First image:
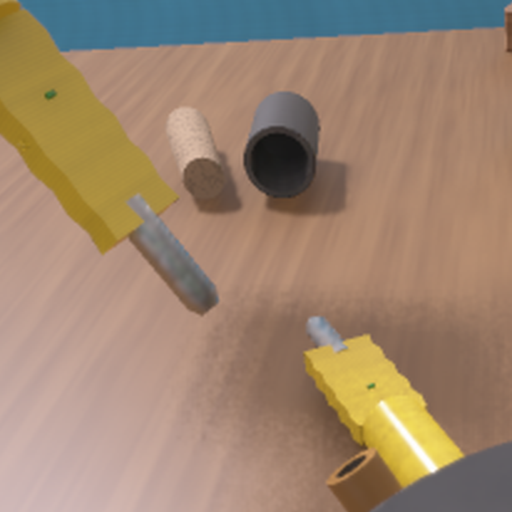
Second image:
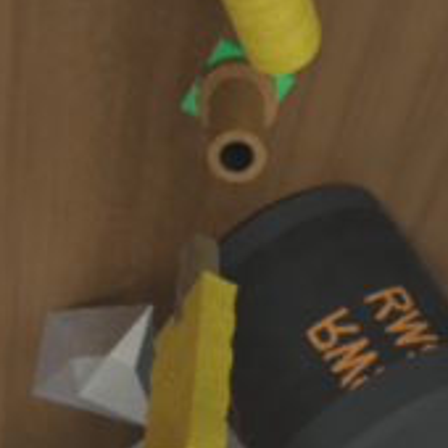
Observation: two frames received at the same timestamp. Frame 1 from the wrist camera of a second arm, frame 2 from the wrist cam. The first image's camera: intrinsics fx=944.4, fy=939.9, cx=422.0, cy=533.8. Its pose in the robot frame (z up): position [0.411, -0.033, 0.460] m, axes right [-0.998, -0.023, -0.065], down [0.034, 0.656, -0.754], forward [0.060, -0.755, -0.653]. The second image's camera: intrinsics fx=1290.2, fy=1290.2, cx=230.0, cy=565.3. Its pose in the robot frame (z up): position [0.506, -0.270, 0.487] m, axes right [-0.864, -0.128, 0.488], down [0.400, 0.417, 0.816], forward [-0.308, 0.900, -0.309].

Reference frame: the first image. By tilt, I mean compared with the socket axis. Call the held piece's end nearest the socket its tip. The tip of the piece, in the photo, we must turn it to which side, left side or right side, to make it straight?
left
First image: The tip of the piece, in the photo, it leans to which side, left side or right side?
right
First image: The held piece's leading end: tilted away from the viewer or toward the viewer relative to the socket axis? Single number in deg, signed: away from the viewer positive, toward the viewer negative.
1.3
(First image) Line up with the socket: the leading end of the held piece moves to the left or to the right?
right
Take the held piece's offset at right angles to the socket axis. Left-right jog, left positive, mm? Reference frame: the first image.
-2.5 mm
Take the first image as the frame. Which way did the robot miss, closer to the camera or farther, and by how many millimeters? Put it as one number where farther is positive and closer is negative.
+6.2 mm
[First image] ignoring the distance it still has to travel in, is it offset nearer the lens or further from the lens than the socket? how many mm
further from the lens, 6.2 mm
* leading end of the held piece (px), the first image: [210, 308]
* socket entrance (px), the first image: [351, 466]
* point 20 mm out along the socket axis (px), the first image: [259, 340]
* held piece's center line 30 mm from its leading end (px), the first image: [41, 104]
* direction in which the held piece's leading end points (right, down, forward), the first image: [0.59, 0.73, 0.34]
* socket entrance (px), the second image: [236, 156]
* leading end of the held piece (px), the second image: [201, 243]
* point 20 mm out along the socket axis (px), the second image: [236, 245]
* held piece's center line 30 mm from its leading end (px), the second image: [184, 421]
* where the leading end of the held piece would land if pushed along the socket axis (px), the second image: [204, 123]
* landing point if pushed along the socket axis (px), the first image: [330, 469]
